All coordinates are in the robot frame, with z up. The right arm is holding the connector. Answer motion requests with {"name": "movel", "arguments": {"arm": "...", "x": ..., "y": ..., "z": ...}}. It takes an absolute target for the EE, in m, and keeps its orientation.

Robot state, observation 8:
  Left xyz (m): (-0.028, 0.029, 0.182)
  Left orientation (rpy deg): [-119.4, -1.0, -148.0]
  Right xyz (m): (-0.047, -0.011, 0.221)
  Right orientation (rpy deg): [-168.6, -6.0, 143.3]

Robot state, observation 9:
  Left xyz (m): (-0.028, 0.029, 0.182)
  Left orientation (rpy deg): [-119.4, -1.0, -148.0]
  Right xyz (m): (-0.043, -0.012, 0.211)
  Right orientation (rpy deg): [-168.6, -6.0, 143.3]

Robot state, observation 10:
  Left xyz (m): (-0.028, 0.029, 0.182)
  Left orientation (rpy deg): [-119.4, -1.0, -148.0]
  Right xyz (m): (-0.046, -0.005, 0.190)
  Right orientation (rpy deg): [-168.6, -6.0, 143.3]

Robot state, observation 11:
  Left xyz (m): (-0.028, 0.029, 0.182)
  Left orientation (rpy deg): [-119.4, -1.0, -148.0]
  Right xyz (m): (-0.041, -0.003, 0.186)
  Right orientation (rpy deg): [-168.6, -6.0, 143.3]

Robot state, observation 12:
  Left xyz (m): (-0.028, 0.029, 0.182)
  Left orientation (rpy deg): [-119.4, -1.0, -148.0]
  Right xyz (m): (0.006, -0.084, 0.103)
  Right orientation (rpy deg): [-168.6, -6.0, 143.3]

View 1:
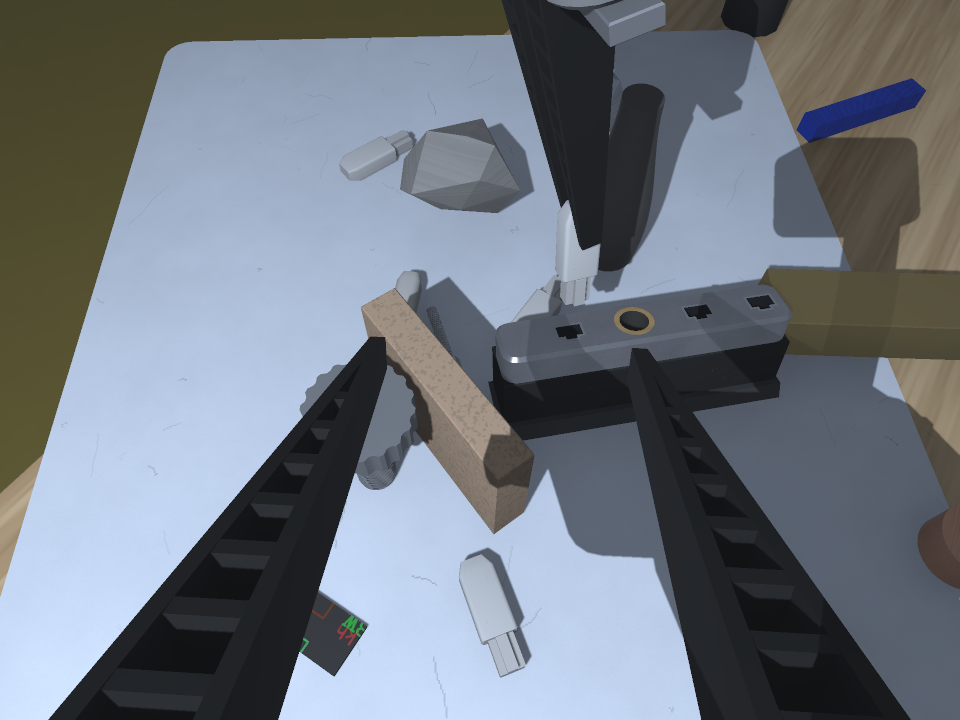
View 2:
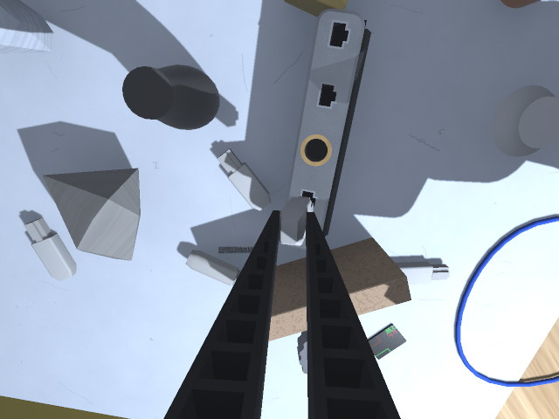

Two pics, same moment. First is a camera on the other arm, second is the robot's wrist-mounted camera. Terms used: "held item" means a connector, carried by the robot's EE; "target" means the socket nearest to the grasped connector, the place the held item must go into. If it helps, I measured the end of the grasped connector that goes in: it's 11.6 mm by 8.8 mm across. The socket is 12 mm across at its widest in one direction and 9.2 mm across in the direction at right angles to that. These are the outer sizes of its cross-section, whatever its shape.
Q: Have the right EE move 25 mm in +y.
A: {"name": "movel", "arguments": {"arm": "right", "x": 0.006, "y": -0.059, "z": 0.103}}
